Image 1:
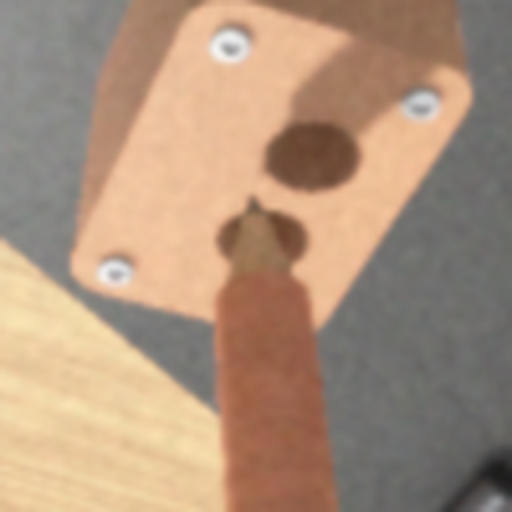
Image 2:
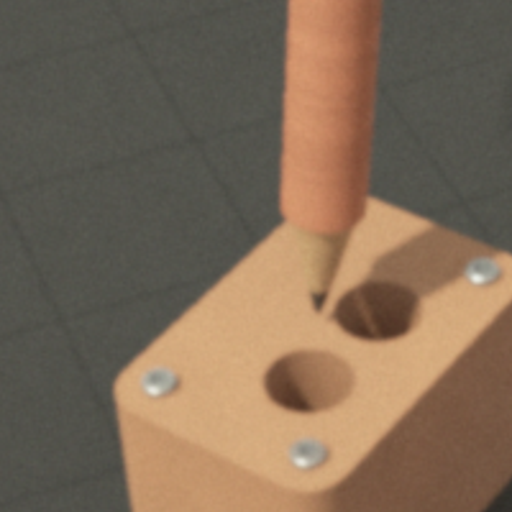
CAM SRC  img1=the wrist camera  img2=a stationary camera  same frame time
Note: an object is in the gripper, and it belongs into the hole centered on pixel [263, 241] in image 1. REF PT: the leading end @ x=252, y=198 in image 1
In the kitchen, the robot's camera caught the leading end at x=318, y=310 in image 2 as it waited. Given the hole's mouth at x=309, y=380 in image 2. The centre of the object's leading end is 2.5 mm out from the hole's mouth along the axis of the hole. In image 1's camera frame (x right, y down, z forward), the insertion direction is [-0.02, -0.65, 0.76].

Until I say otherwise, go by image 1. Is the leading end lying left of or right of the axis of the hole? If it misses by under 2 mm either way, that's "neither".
neither
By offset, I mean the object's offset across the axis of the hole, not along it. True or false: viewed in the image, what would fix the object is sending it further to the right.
True
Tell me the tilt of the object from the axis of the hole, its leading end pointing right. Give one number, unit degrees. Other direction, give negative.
-4
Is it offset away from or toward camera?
Toward
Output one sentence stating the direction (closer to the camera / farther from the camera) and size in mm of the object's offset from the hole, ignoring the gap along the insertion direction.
The object is 10.2 mm closer to the camera.
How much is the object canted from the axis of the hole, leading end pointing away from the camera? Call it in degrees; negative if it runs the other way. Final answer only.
3
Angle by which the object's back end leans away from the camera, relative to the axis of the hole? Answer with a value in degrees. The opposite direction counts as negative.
-3
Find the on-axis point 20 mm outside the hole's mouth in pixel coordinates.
x=261, y=375
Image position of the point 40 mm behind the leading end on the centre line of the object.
x=279, y=490
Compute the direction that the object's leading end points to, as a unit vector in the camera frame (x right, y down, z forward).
[-0.10, -0.61, 0.79]
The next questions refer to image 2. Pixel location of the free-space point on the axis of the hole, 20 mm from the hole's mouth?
x=301, y=258
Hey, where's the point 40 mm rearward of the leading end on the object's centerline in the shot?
x=333, y=43
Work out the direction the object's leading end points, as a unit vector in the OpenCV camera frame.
[-0.03, 0.74, 0.67]
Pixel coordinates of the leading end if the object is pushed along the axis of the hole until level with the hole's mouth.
x=318, y=325
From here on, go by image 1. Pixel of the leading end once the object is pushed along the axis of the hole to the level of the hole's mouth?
x=253, y=182
